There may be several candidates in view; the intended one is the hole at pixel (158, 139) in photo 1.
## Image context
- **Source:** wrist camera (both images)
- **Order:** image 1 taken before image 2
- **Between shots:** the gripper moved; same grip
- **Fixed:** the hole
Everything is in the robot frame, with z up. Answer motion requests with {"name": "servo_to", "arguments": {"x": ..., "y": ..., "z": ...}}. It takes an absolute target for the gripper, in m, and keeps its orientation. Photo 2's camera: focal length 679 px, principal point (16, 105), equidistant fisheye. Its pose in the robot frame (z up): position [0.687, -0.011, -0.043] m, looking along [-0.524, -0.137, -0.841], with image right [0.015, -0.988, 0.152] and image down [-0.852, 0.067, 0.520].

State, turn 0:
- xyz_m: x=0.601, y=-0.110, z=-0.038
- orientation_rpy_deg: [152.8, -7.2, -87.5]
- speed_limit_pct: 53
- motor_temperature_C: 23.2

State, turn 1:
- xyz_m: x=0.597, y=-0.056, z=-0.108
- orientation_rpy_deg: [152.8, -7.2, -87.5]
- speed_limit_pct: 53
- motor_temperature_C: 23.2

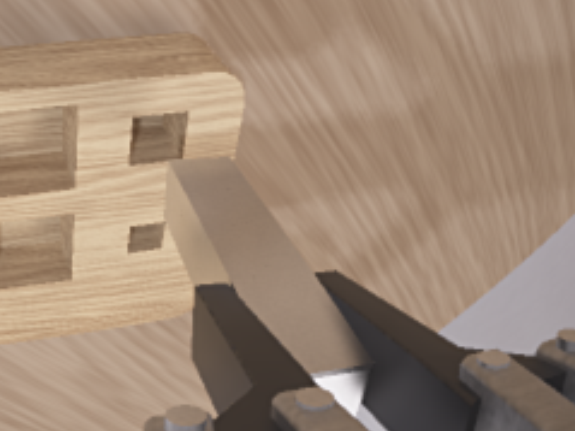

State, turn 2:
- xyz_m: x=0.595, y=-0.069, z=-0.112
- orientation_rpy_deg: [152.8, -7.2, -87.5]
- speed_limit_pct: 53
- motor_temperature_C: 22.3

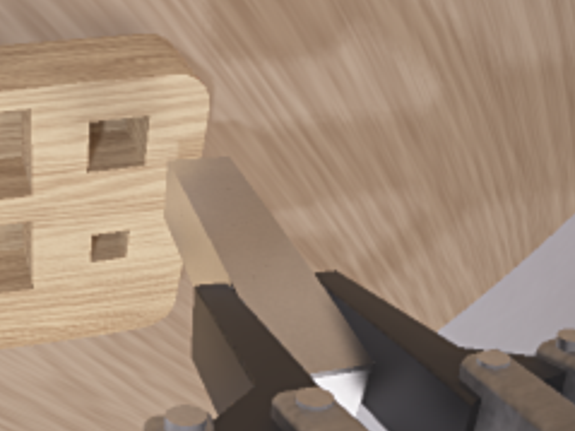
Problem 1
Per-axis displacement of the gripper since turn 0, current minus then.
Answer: x=-0.006, y=0.041, z=-0.074

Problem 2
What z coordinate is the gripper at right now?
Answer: -0.112
